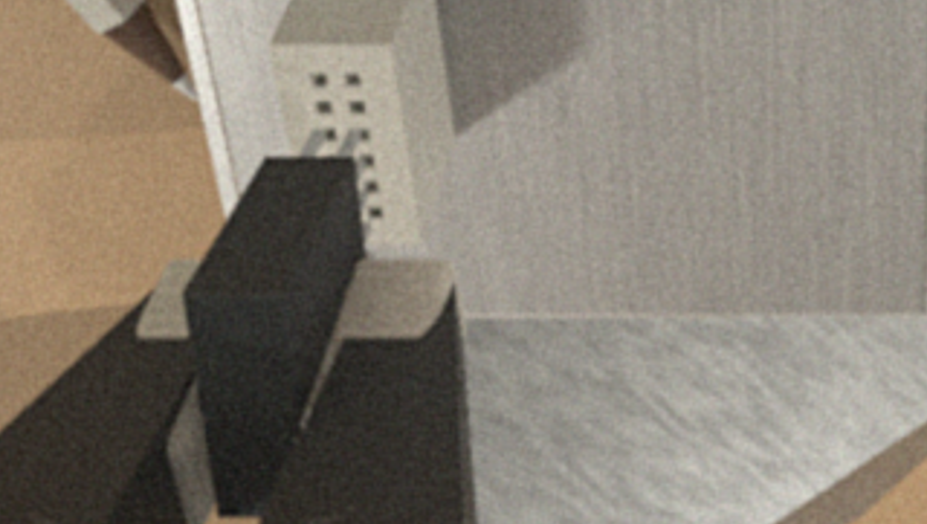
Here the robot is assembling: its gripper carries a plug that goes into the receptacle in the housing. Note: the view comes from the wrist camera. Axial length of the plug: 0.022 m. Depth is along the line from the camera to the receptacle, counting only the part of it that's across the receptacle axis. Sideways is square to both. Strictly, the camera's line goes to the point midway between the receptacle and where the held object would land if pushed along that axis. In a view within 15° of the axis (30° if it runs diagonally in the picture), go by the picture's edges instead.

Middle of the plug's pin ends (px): [347, 210]
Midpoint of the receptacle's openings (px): [347, 148]
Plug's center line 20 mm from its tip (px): [260, 387]
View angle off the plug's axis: 35.1 degrees
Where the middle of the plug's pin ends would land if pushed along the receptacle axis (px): [373, 138]
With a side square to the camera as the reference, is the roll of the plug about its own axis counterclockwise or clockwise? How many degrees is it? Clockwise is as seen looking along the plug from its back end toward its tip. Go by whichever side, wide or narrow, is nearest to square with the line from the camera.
Counterclockwise, 28.1 degrees
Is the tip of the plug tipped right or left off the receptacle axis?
Right
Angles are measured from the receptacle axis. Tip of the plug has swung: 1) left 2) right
2
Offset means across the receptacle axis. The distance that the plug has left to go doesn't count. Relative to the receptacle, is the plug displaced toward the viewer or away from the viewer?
Toward the viewer
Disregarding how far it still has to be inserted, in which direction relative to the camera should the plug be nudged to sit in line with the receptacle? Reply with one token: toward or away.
away
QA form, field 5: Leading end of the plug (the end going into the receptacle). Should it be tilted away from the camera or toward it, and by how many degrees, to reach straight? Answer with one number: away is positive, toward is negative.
-7.9°
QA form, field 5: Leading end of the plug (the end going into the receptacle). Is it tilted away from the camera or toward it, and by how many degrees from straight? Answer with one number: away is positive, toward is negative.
7.9°
